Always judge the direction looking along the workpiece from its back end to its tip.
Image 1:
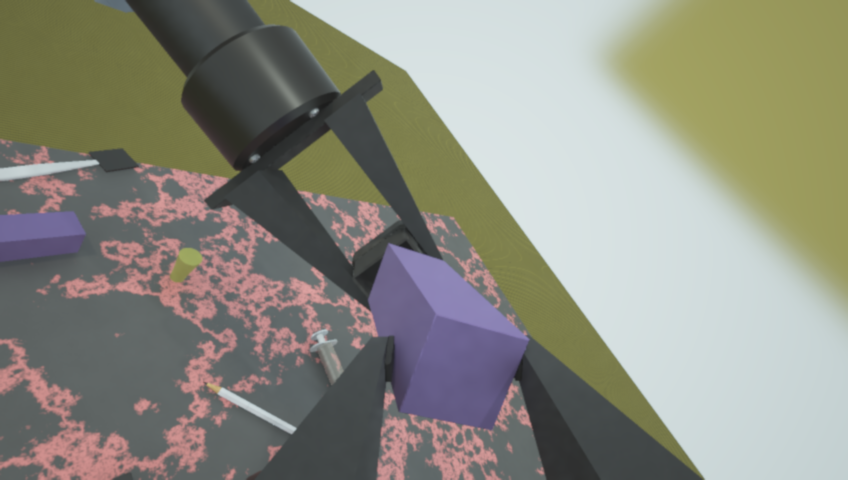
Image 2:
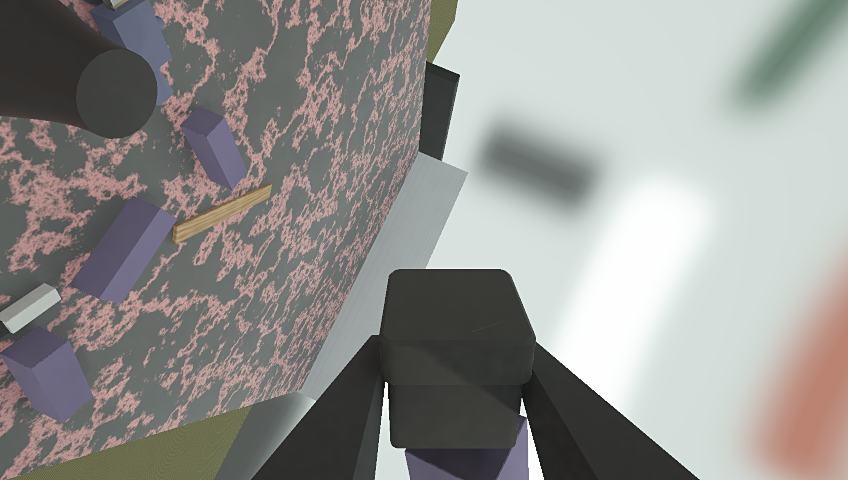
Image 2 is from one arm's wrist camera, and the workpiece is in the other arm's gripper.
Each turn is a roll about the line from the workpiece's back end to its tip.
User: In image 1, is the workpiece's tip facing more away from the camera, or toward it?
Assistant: away
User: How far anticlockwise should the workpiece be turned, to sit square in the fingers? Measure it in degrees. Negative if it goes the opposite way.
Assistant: 21.0
